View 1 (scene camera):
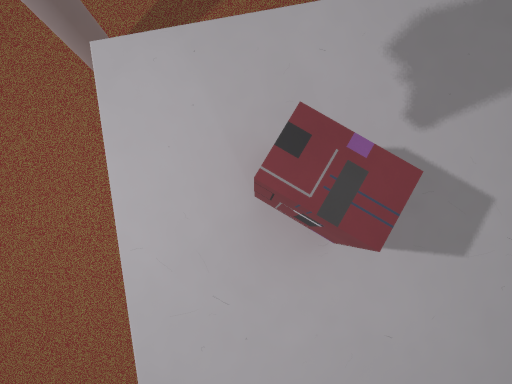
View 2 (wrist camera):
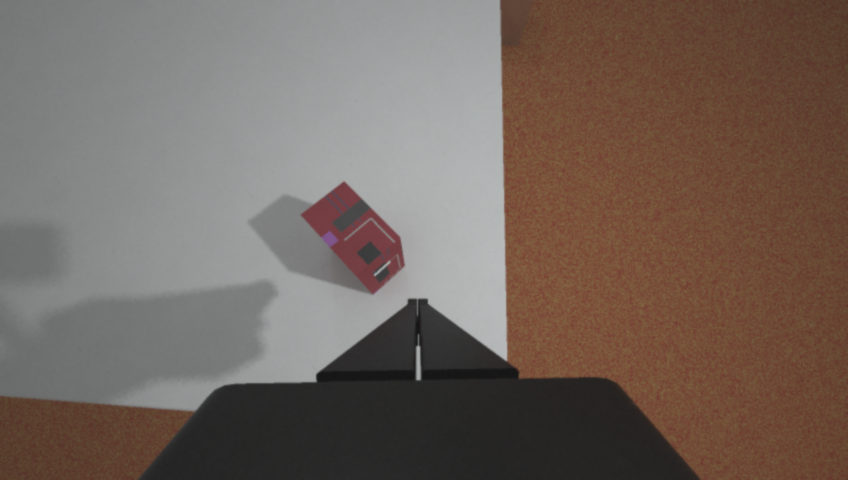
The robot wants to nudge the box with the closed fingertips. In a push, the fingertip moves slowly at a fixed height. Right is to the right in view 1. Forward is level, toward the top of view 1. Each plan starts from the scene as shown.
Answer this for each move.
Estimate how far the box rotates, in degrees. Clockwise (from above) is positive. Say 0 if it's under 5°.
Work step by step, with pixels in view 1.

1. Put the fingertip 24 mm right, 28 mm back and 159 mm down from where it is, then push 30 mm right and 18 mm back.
Center of mass: [320, 186]
Path: [243, 155] to [279, 176]
The line of the push goes through the center of mass.
That leaves almost no lever to turn it.
Answer: 0

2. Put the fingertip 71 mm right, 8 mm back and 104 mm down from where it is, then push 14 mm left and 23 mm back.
Center of mass: [320, 186]
Path: [310, 107] to [290, 141]
Looking along the push, its line passes 33 mm right of the center of mass.
Pushing on the right turns it counterclockwise.
Answer: -17

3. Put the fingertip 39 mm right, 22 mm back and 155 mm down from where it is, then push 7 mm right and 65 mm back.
Center of mass: [320, 186]
Path: [261, 147] to [270, 226]
Looking along the push, its line passes 35 mm right of the center of mass.
Pushing on the right turns it counterclockwise.
Answer: -37

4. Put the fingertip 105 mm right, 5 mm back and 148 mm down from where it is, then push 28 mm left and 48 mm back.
Center of mass: [320, 186]
Path: [343, 124] to [309, 182]
Looking along the push, its line passes 6 mm right of the center of mass.
Pushing on the right turns it counterclockwise.
Answer: -14

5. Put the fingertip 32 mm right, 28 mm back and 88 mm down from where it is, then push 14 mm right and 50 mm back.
Center of mass: [320, 186]
Path: [251, 128] to [275, 209]
Looking along the push, its line passes 36 mm right of the center of mass.
Pushing on the right turns it counterclockwise.
Answer: -31
